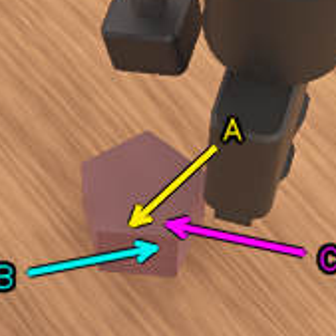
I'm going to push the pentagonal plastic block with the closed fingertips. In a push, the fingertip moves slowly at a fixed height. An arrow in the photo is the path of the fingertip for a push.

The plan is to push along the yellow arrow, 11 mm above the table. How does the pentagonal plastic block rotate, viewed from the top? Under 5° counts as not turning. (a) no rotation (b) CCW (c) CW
a
